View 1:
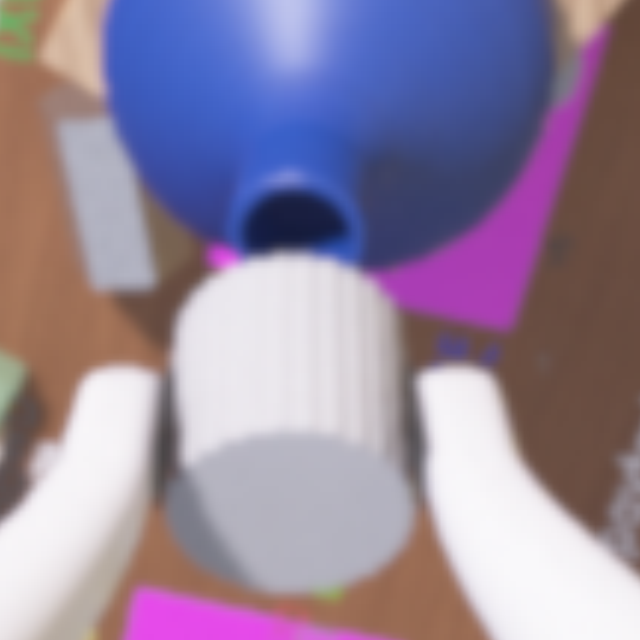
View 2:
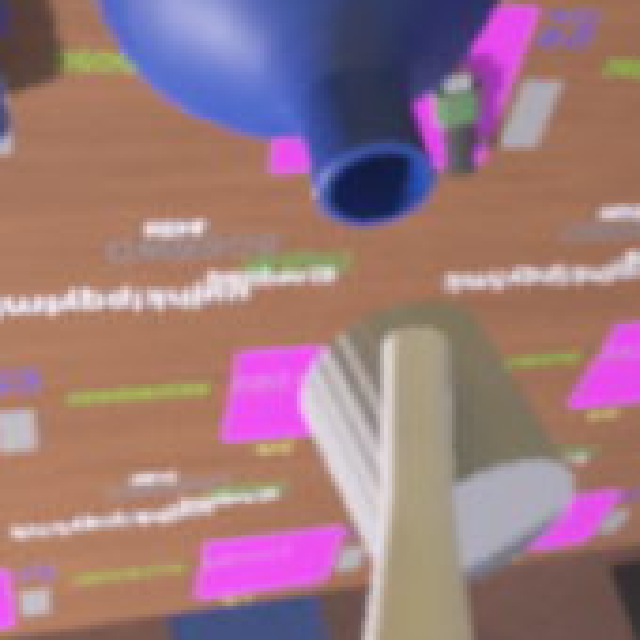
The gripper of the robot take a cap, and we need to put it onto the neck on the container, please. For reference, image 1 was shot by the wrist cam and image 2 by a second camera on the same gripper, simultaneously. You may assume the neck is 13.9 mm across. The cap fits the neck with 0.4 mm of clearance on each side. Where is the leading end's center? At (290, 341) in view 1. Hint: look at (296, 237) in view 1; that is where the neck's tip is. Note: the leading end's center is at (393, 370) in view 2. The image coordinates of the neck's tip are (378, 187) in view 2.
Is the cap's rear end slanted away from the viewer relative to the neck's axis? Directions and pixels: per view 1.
yes
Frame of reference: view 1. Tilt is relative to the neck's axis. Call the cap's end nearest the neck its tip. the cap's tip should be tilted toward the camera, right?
no
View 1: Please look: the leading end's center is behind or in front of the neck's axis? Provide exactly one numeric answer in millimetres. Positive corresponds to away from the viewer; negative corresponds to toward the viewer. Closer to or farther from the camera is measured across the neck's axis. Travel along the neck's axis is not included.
-4.6
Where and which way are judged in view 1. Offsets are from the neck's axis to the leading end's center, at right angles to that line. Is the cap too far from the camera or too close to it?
Too close to the camera, by 4.6 mm.
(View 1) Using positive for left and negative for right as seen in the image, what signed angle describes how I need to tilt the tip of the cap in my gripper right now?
-7°
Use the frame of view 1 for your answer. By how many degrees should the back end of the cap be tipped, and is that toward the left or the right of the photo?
7°, toward the left.
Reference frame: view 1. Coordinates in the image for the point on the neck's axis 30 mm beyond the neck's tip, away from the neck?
(264, 411)
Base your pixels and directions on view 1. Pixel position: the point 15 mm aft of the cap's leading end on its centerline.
(290, 467)
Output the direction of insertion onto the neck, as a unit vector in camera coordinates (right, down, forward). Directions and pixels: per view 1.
[0.09, -0.54, 0.84]
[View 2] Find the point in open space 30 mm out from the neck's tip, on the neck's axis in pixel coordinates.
(446, 409)
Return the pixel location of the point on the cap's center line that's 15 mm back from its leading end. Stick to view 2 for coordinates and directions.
(456, 486)
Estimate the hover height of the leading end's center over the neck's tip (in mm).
25.5 mm
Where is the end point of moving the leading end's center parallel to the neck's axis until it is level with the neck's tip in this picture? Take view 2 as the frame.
(339, 183)
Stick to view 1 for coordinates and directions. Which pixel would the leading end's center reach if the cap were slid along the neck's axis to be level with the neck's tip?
(314, 200)
